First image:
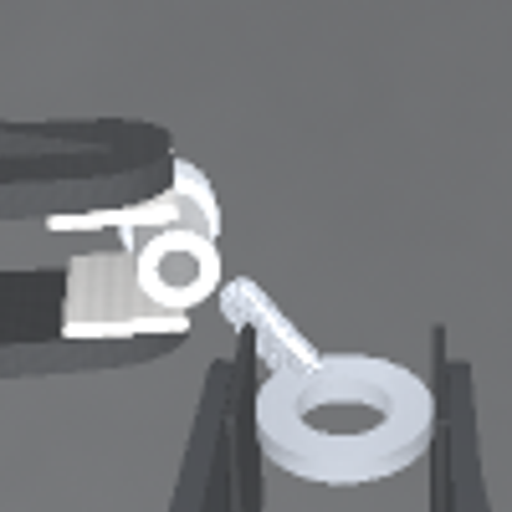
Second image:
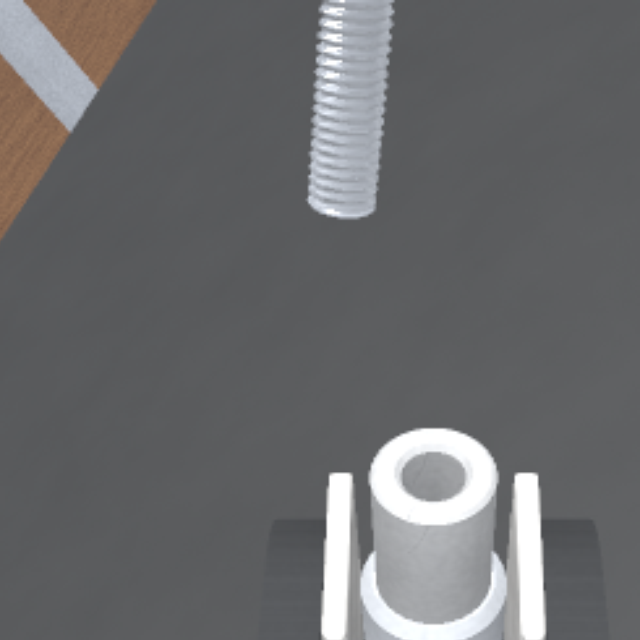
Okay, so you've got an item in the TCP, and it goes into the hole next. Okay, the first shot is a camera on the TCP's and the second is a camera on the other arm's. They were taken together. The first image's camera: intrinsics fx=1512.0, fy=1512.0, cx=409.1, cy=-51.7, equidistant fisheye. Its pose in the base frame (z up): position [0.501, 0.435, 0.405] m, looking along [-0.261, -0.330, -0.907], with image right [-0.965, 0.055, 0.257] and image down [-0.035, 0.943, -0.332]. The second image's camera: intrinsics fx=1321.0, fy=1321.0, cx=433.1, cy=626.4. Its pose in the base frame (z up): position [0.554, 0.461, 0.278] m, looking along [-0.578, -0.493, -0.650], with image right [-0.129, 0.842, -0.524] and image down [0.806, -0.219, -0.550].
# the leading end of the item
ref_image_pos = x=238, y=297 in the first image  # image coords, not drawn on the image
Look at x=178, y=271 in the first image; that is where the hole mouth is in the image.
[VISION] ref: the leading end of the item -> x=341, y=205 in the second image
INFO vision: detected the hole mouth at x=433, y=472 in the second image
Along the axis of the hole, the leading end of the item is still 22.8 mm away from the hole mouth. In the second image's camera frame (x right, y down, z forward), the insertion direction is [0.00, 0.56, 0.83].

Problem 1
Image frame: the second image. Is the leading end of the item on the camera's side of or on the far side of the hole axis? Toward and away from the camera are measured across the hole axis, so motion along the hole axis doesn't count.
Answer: far side

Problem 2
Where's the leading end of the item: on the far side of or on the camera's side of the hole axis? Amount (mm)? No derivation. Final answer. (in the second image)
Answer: far side, 5.7 mm

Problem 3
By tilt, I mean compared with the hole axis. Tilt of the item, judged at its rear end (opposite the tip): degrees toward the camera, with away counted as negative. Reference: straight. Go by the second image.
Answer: -16.8°

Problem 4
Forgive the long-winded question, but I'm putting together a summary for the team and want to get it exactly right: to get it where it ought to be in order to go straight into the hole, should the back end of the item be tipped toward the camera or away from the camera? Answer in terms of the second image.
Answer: Toward

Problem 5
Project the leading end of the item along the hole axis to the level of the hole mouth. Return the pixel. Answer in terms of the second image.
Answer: x=356, y=424

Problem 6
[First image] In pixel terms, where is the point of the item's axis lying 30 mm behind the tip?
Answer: x=365, y=442

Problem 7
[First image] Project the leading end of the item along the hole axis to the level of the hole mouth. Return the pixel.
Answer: x=216, y=219

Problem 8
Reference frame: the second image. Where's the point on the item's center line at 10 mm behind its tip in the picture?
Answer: x=352, y=60

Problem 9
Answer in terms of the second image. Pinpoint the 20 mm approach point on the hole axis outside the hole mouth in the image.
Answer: x=433, y=287

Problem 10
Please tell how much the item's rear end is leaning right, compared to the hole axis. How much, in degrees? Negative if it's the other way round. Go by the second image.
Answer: 7.5

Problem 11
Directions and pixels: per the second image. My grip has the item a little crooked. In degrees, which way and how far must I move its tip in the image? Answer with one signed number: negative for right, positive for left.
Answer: -7.5°

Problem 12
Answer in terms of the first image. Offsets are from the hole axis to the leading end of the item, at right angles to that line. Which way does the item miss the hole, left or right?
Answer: right
